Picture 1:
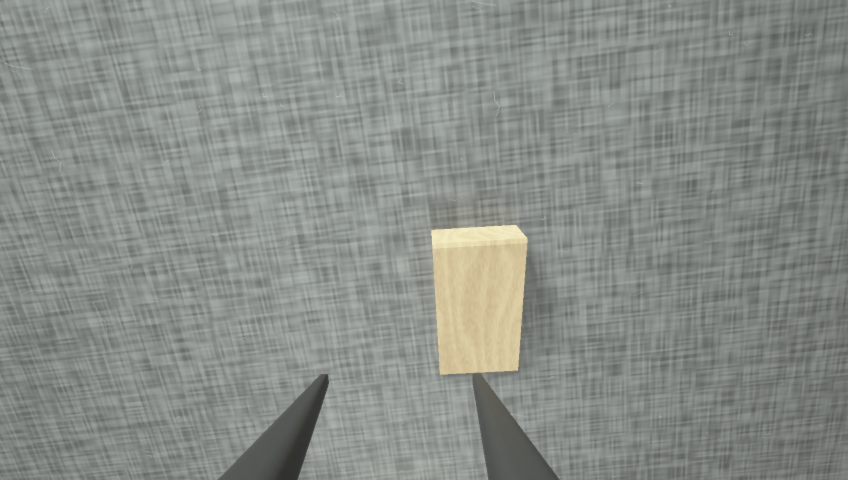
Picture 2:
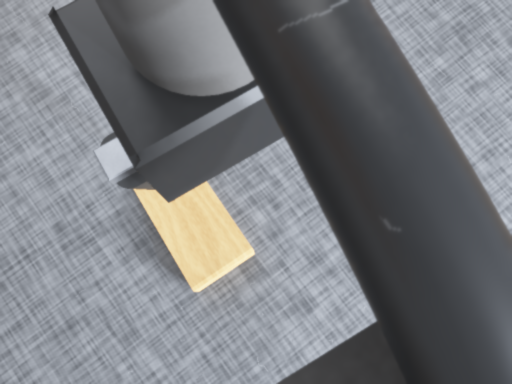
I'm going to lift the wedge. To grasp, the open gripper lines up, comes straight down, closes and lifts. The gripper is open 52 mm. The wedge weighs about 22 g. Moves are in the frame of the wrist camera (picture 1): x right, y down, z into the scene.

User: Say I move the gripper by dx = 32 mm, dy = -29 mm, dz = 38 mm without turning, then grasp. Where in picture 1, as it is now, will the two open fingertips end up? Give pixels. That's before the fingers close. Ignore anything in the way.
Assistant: (417, 287) and (533, 286)

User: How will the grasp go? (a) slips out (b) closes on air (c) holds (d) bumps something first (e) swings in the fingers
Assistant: c

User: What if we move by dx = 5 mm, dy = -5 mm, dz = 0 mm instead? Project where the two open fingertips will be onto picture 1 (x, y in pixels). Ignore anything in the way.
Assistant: (343, 364) and (486, 363)

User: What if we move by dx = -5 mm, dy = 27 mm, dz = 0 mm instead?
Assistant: (316, 454) and (459, 453)

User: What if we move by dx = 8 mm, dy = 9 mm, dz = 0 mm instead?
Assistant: (349, 403) and (493, 401)
